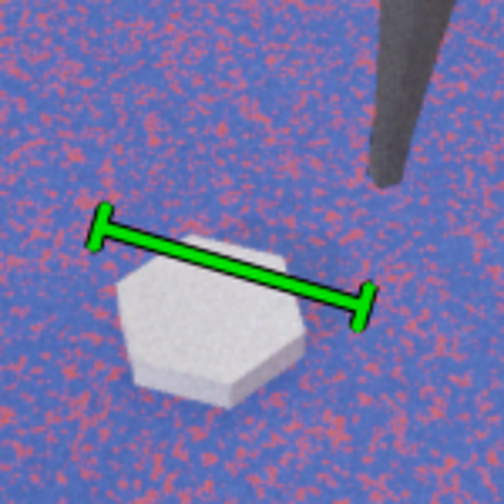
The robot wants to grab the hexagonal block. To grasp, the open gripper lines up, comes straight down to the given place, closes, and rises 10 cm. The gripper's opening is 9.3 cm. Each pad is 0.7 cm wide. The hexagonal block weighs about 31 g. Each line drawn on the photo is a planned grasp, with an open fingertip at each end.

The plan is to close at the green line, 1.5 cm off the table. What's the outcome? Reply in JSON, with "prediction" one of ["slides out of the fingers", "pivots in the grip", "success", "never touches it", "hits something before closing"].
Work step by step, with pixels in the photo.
Open fingertips: [99, 227] and [363, 306]
Way in: clear.
Between the pads: nothing. They close 0.2 cm short of it.
Answer: {"prediction": "never touches it"}
